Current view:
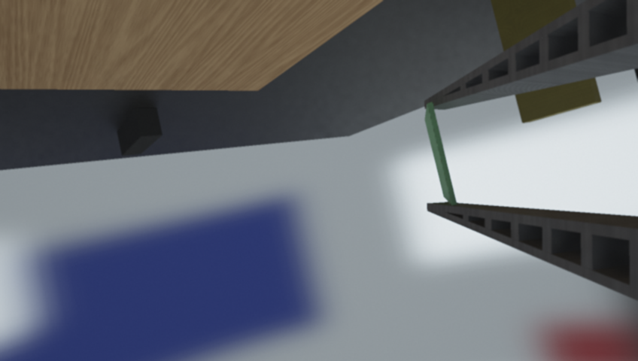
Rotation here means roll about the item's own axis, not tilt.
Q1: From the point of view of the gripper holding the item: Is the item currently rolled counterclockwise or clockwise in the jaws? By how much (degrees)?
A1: Counterclockwise, 12 deg

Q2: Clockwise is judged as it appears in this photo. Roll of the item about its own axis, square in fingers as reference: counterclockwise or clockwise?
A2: Counterclockwise

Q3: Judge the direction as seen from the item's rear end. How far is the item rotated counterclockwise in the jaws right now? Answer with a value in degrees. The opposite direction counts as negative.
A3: 12

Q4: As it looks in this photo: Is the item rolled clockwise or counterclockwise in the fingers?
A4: Counterclockwise
